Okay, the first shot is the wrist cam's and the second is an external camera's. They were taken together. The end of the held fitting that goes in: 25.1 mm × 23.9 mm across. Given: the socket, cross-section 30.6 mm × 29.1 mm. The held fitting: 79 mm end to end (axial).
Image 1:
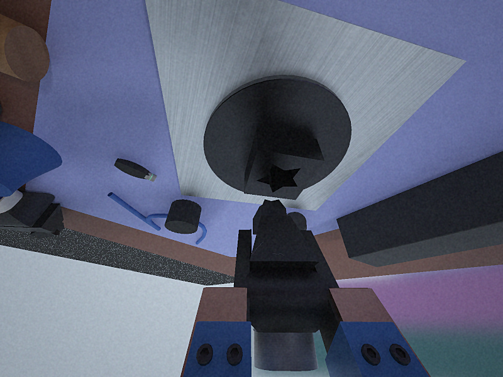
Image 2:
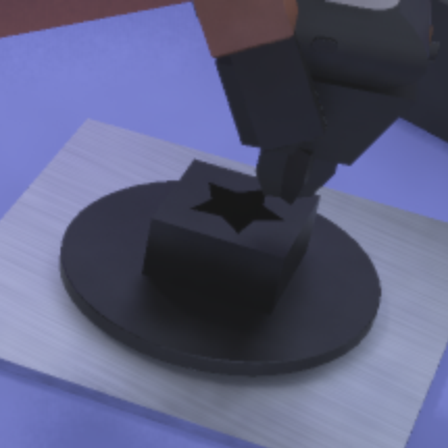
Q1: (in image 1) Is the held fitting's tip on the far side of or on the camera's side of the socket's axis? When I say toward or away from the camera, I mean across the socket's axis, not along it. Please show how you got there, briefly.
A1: Image 1: tip at (270, 204), socket at (279, 179)
Image 2: tip at (285, 191), socket at (237, 206)
Let g be the gap along the axis, d the offset away from image 1's camera, and s the offset to the right in image 1
s ≈ -7.9 mm
In image 1 it looks 16.7 mm out along the axis: 0.77 g + 0.64 d + 0.03 s = 16.7
In image 2 it looks 13.5 mm across the axis (right is positive): 0.98 d - 0.18 s = 13.5
Solving: g = 11.8 mm, d = 12.3 mm
Final answer: Far side
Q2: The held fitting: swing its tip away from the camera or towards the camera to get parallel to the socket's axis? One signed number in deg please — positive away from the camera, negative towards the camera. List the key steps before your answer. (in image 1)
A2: If it were straight, the held fitting would be seen about 58° from end-on
It's seen about 59° from end-on
Its tail end leans 59 - 58 = 1° away from the camera, so its tip points towards the camera
Final answer: 1
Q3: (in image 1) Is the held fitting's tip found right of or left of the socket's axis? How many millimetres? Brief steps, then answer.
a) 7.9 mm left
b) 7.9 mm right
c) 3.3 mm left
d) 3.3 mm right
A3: Tip at (270, 204), socket at (279, 179)
Gap along the axis ≈ 11.8 mm
Pushed straight in, it lands at (269, 190)
Its miss has a component of 11.2 px left
Scale that way ≈ 1.42 px/mm
Offset = 11.2 / 1.42 = 7.9 mm
Final answer: a
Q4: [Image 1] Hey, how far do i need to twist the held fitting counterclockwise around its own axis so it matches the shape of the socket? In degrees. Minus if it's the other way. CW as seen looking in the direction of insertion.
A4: -11
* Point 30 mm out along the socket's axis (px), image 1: (284, 218)
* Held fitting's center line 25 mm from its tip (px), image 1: (273, 239)
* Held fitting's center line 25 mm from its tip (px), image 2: (303, 120)
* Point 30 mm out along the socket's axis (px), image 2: (255, 123)
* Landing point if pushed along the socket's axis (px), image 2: (278, 223)
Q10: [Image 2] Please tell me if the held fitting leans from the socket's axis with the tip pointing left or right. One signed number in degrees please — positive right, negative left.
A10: -1
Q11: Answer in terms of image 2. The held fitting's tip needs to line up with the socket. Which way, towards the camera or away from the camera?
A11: Away
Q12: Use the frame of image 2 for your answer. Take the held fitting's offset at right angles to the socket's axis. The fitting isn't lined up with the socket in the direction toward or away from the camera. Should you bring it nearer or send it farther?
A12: Farther
